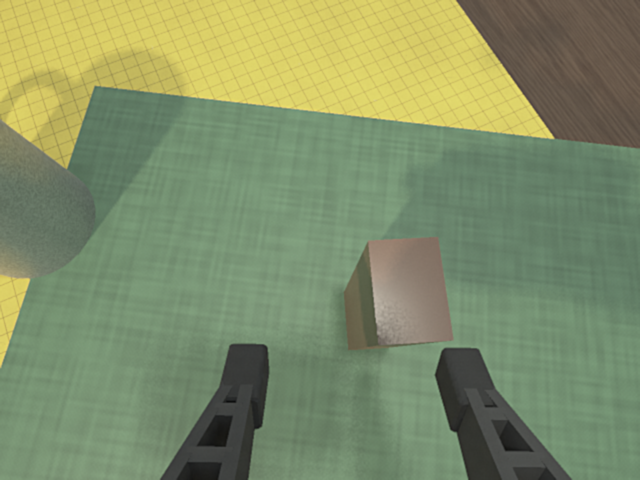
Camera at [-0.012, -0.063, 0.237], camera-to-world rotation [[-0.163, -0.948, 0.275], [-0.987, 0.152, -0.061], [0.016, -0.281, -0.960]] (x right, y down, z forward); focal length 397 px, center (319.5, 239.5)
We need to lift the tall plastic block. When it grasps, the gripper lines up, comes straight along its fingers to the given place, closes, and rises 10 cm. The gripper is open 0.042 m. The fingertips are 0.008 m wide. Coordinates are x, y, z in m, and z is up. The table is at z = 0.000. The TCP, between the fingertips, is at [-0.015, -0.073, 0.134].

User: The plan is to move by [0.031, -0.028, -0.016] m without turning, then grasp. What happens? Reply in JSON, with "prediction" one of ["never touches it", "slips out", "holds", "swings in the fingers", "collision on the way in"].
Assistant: {"prediction": "never touches it"}

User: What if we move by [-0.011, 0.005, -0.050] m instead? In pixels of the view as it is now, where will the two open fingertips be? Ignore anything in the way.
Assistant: [273, 393] and [389, 395]

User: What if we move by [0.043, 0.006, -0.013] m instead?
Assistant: [236, 217] and [371, 220]

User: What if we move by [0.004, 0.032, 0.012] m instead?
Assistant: [117, 363] and [309, 367]

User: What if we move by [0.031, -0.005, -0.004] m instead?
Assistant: [275, 242] and [424, 245]

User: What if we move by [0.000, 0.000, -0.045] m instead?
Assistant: [282, 357] and [399, 359]
